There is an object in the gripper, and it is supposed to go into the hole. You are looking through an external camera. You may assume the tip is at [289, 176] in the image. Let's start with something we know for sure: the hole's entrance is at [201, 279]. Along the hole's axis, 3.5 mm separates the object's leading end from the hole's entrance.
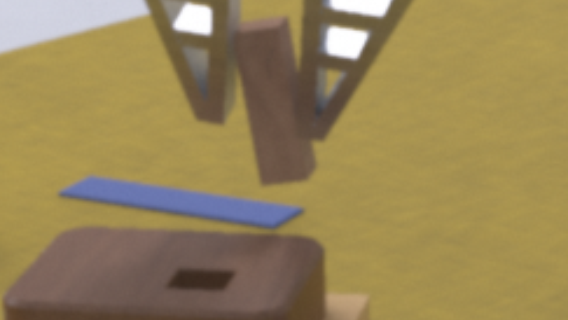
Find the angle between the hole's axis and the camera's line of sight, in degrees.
70
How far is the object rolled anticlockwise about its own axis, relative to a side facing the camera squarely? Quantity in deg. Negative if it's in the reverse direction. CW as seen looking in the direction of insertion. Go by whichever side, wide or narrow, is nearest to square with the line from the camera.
-15
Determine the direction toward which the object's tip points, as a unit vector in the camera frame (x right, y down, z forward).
[0.19, 0.97, 0.16]
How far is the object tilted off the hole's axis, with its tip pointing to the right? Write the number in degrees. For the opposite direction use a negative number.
9
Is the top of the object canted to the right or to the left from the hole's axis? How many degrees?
9° left
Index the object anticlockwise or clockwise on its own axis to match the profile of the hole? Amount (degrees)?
0°
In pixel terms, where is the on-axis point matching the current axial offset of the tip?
[200, 257]
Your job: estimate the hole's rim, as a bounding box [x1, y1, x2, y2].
[164, 267, 236, 290]
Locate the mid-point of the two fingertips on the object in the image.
[265, 119]
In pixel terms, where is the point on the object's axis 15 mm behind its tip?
[272, 89]
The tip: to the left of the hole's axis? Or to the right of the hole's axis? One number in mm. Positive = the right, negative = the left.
14
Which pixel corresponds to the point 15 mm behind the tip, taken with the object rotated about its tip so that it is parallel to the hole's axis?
[286, 88]
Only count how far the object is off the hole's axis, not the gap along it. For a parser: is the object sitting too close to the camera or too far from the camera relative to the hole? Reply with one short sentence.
It is too far from the camera.
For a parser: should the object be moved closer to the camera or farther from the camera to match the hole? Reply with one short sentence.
It should be moved closer to the camera.
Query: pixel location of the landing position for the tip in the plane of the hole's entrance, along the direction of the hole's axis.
[289, 196]
